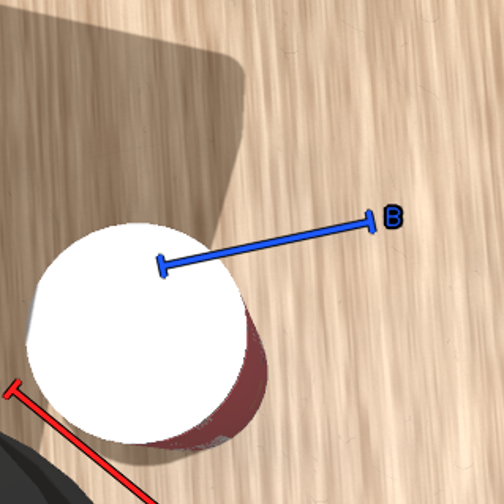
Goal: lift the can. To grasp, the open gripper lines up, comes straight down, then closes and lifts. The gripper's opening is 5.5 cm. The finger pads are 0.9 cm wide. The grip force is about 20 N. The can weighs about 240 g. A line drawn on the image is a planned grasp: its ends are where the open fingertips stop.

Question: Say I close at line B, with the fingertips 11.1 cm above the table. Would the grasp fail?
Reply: Yes.
